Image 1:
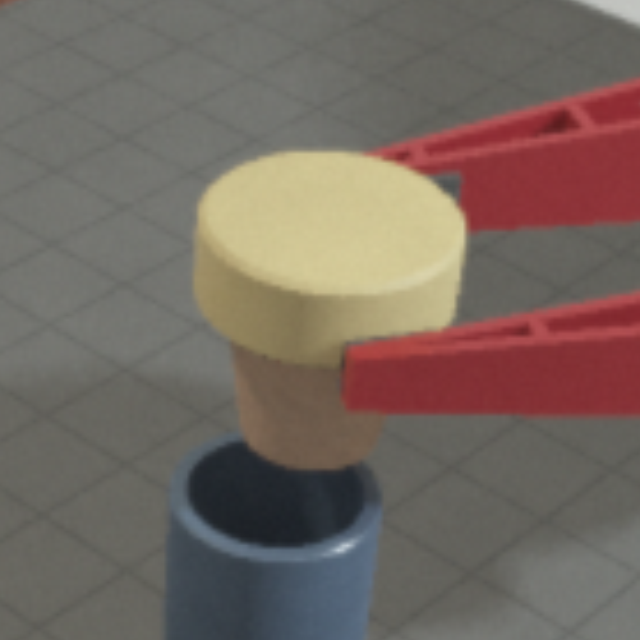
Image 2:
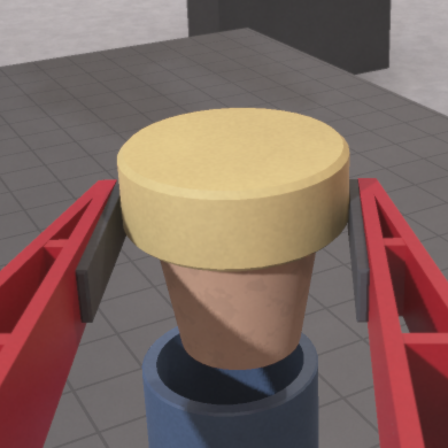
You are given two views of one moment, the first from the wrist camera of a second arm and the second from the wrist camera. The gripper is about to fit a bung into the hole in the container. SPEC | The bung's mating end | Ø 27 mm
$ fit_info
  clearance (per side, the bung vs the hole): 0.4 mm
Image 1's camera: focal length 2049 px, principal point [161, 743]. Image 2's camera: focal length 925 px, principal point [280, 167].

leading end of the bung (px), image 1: [309, 427]
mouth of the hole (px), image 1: [275, 490]
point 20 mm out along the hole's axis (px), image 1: [284, 383]
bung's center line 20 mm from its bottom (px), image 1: [321, 316]
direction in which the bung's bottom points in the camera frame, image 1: [-0.03, 0.71, 0.71]
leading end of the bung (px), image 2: [241, 334]
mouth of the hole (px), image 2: [230, 358]
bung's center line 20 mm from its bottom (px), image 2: [237, 235]
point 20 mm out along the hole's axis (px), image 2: [226, 265]
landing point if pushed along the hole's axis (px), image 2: [243, 376]
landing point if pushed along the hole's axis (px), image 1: [305, 475]
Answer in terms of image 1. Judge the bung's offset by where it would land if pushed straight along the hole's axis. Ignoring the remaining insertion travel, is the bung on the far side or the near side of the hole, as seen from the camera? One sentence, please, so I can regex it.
It is on the far side.
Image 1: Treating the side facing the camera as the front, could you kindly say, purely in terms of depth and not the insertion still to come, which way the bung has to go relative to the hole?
Toward the front
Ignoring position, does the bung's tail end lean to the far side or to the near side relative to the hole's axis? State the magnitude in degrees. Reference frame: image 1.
0°
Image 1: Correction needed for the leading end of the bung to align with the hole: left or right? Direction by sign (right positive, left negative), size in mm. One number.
-4.4
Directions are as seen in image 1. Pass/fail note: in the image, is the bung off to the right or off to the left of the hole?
Off to the right
